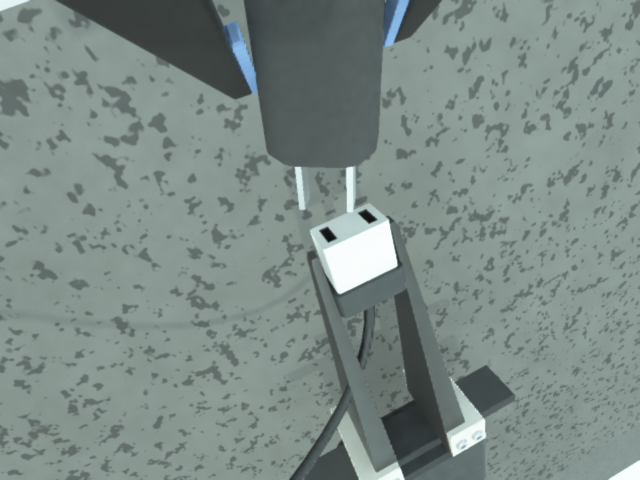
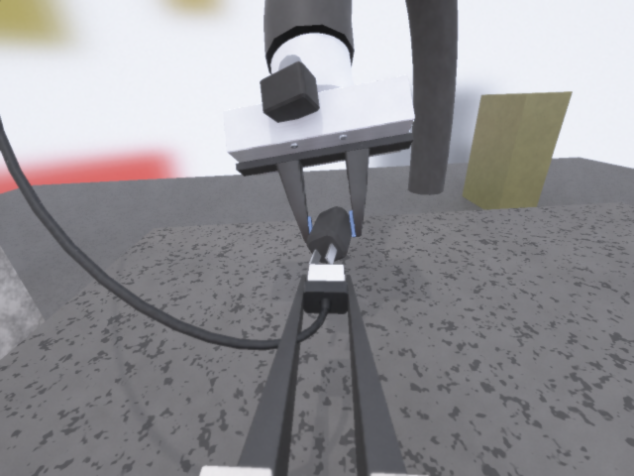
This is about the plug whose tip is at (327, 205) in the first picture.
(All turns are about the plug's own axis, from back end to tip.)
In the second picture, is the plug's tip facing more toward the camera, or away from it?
Toward
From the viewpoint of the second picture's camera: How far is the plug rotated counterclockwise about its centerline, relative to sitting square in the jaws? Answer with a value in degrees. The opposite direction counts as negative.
22
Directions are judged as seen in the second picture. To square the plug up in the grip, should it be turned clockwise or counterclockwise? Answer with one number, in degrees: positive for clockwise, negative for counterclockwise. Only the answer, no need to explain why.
22
